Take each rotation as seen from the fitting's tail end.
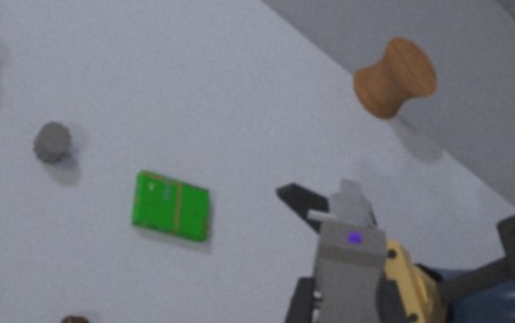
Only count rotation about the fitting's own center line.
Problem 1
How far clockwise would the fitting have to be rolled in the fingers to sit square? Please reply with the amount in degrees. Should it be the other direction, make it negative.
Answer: -10

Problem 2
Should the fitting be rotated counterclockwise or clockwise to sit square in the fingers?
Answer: counterclockwise
